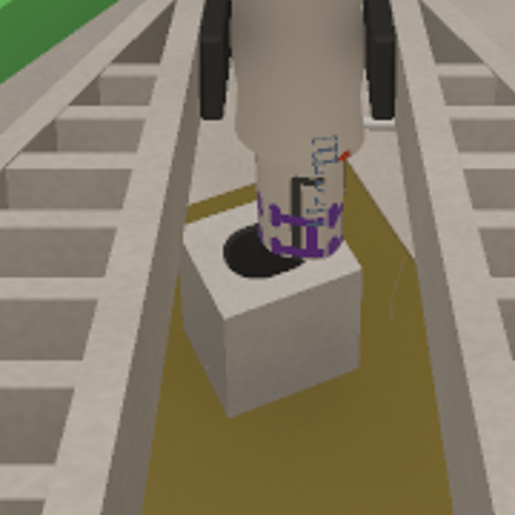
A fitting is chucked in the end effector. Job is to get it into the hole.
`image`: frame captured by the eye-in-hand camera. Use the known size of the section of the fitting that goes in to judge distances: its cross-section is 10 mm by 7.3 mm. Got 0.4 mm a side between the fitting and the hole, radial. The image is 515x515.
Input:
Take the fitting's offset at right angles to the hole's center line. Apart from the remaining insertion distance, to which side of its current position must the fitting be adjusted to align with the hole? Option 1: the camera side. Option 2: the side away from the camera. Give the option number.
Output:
2
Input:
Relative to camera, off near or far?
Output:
Near
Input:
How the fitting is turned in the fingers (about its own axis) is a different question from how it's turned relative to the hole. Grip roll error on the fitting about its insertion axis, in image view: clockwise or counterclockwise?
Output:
clockwise
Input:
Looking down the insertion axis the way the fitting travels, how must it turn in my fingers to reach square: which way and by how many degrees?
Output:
Counterclockwise, 14 degrees
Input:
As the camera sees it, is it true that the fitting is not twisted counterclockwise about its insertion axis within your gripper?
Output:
Yes
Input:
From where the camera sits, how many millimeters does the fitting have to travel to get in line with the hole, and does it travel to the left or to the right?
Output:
4.1 mm, to the left
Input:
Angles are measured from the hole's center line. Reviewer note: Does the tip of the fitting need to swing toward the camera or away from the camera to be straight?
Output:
The tip needs to swing 2° toward the camera.
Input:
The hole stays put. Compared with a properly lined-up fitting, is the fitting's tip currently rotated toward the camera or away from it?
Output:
The tip is rotated 2° away from the camera.
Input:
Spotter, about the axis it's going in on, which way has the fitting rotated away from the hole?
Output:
Clockwise
